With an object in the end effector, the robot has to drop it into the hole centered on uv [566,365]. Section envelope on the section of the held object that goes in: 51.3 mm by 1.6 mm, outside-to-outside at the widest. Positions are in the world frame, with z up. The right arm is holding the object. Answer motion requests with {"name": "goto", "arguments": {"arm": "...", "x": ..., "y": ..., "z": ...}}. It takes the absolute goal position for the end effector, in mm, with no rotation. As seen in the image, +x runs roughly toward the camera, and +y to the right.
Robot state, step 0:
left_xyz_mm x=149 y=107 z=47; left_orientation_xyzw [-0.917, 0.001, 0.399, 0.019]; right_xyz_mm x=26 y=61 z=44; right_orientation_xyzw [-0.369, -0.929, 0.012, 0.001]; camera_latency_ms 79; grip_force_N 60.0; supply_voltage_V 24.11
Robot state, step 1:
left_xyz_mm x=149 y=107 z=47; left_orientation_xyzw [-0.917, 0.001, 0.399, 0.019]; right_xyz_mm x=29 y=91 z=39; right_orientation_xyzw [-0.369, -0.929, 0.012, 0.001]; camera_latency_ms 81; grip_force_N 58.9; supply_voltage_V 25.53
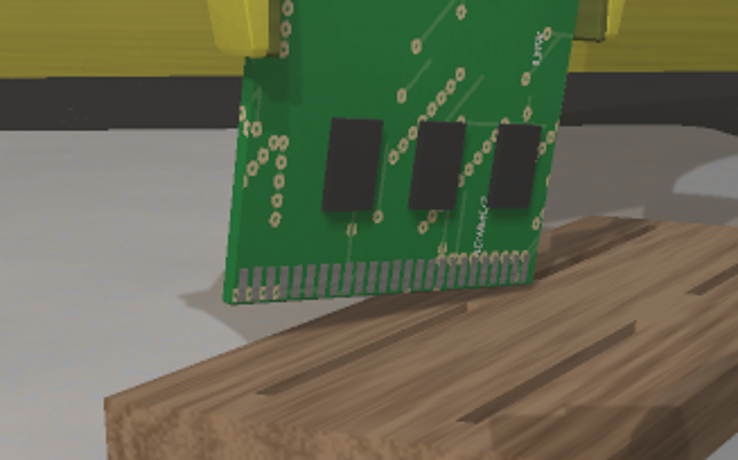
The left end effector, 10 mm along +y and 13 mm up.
{"name": "goto", "arguments": {"arm": "left", "x": 149, "y": 117, "z": 60}}
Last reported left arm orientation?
[-0.917, 0.001, 0.399, 0.019]
